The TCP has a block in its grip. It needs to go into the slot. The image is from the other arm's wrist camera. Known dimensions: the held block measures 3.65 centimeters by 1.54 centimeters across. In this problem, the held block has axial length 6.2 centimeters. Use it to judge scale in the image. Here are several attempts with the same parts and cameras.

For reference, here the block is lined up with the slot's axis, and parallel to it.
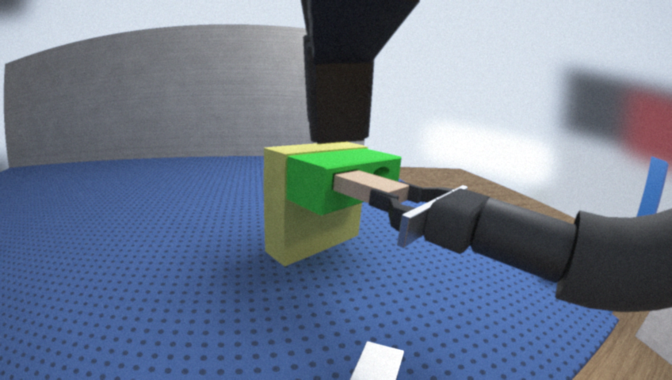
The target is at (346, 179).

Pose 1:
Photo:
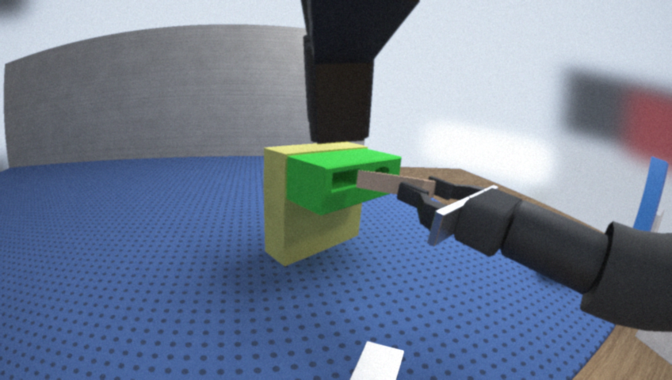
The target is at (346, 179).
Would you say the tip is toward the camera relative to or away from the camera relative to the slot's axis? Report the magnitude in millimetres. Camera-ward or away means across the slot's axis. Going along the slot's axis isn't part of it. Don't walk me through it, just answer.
1.8 mm toward
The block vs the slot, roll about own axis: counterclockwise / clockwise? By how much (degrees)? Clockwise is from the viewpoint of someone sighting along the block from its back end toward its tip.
11° clockwise
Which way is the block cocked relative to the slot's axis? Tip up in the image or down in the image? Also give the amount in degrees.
7° down
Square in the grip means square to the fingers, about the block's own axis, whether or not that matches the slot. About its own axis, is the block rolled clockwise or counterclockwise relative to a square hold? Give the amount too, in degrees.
10° clockwise
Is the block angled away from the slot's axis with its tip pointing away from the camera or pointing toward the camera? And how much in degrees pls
5° toward

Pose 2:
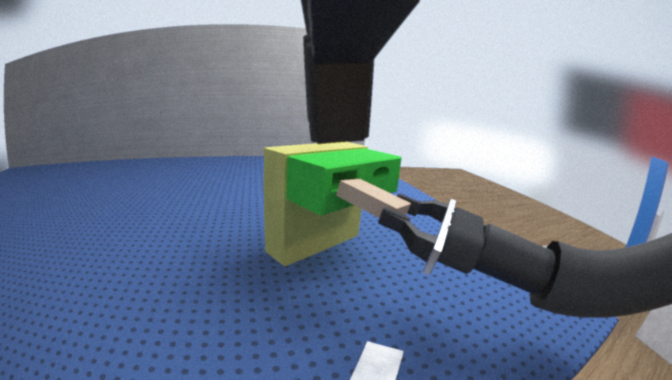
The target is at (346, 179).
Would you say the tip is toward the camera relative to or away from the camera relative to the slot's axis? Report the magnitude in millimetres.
1.8 mm away
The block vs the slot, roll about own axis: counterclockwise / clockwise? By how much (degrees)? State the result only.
8° clockwise
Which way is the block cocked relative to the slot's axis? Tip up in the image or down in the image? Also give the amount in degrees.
7° up
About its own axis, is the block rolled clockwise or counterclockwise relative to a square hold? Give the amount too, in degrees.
7° clockwise
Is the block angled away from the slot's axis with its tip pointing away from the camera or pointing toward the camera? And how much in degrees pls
10° toward

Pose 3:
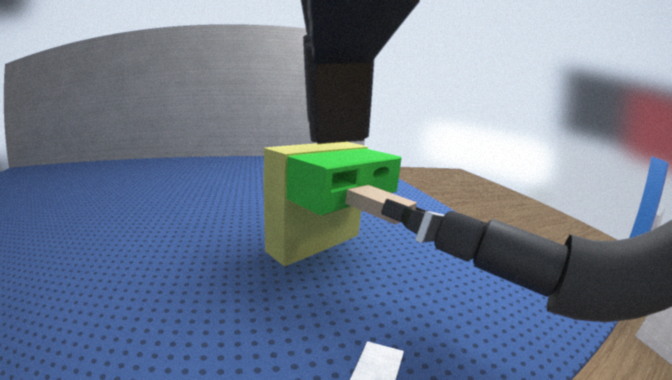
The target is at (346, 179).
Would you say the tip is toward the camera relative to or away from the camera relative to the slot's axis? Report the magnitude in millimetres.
21.3 mm away
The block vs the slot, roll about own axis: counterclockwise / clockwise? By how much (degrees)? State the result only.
3° clockwise
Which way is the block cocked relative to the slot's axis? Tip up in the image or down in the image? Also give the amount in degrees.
1° up
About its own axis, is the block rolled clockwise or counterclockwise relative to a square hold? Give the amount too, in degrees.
16° counterclockwise
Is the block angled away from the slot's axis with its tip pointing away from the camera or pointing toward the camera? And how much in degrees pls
2° toward
